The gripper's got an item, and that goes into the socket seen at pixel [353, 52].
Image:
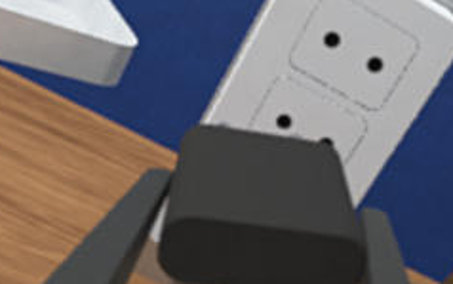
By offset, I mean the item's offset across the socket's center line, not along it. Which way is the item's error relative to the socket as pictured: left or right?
Left
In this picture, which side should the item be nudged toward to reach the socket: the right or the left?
It should be nudged toward the right.
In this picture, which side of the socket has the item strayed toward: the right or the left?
It has strayed toward the left.
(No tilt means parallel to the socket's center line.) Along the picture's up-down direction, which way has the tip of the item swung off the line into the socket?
Upward
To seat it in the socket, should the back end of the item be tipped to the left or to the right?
left
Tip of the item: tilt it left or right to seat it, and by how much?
Right by 5°
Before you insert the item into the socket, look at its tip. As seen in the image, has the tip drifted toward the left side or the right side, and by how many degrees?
The left side, 5 degrees
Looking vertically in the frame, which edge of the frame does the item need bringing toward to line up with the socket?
The top edge
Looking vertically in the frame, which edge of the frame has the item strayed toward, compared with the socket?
The bottom edge
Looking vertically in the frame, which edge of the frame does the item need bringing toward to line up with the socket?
The top edge
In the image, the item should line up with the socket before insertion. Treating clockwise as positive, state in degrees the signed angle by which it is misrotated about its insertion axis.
-18°
